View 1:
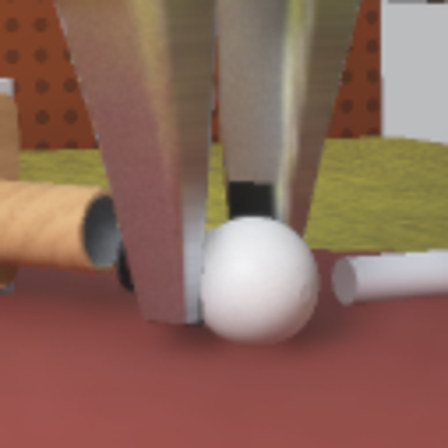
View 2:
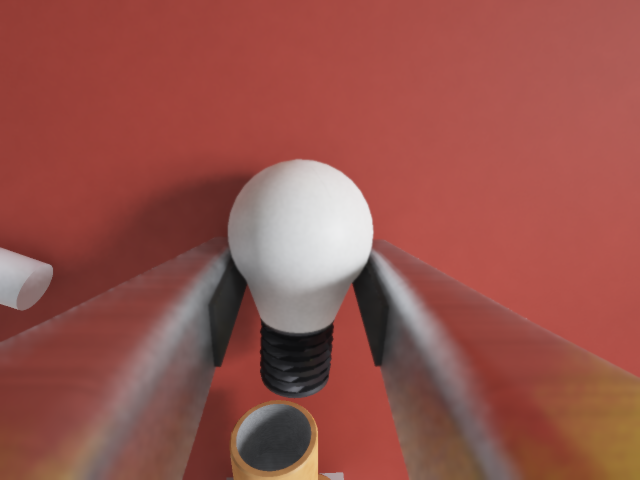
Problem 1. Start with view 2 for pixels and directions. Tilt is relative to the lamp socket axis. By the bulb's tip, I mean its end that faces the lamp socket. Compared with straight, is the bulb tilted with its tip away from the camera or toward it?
It's tilted with its tip toward the camera.

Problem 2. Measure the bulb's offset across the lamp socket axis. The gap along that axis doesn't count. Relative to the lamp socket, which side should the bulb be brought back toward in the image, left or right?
Left

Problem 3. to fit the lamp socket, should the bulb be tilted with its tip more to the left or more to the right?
right

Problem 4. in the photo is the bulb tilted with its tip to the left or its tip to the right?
left

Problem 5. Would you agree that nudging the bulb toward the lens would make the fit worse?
No

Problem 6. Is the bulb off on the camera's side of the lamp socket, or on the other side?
the other side

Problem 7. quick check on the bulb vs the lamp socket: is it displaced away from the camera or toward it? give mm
away from the camera, 4 mm
